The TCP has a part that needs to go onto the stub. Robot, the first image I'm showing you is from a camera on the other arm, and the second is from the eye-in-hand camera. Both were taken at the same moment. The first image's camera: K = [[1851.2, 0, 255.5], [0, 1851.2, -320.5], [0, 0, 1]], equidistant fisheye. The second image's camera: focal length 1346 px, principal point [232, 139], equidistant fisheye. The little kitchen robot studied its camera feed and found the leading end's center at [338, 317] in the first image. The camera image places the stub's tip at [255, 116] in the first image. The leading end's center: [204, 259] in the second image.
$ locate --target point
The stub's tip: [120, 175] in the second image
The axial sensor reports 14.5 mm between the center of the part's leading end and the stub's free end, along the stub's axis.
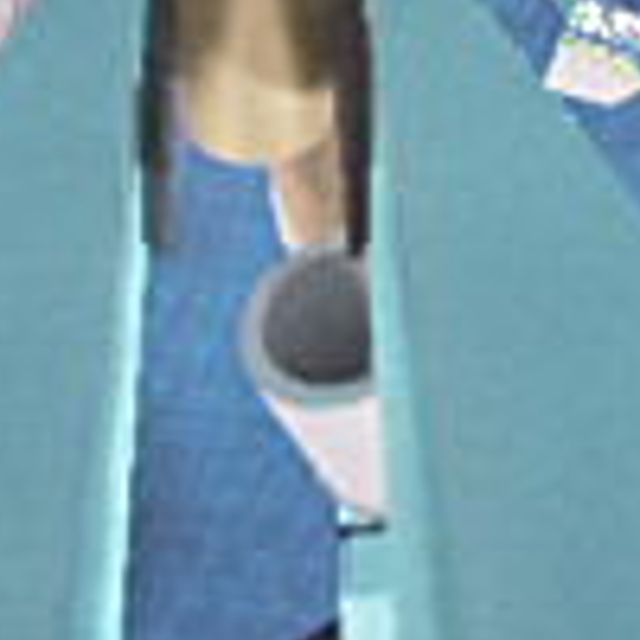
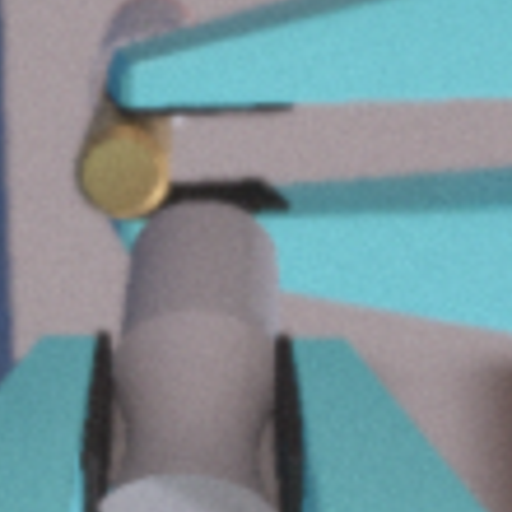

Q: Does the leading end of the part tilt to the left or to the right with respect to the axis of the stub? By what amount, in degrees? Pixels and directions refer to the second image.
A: Right, 1°
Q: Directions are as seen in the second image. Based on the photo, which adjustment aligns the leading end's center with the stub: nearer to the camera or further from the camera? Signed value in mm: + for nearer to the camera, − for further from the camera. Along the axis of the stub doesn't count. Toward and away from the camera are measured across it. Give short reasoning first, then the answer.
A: The second image: leading end at [204, 259], stub at [120, 175]
The first image: leading end at [338, 317], stub at [255, 116]
Let g be the gap along the axis, d the offset away from the second image's camera, and s the offset to the right in the second image
s ≈ 12.3 mm
In the second image it looks 8.5 mm out along the axis: 0.27 g + 0.96 d - 0.12 s = 8.5
In the first image it looks 18.4 mm out along the axis: 0.66 g - 0.06 d + 0.75 s = 18.4
Solving: g = 14.5 mm, d = 6.3 mm
So: +6.3
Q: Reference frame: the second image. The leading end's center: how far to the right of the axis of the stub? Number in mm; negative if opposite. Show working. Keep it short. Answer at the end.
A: Leading end at [204, 259], stub at [120, 175]
Gap along the axis ≈ 14.5 mm
Pushed straight on, it lands at [203, 226]
Its miss has a component of 87.5 px to the right
Scale that way ≈ 7.11 px/mm
Offset = 87.5 / 7.11 = 12.3 mm
So: +12.3
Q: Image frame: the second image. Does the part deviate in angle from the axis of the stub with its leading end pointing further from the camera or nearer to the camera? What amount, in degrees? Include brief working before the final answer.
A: Leading end at [204, 259]
30 mm back along its center line: [194, 422]
If it were straight, that would be at [205, 346]
The difference has a component of 83.2 px further from the camera
At about 8.14 px/mm, that's 83.2 / 8.14 = 10.2 mm
Its tail end leans asin(10.2 / 30) = 20° that way, so its leading end points nearer to the camera
So: Nearer, 20°
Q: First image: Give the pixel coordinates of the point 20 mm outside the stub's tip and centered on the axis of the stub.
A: [255, 251]
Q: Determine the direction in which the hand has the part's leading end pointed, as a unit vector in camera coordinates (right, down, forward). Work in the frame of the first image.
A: [-0.34, -0.74, -0.58]
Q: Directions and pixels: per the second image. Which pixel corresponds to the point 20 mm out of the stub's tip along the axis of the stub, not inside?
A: [112, 216]
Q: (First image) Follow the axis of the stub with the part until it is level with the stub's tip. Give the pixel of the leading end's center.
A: [343, 219]
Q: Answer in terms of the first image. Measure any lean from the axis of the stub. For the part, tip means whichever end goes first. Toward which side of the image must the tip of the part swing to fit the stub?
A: Right
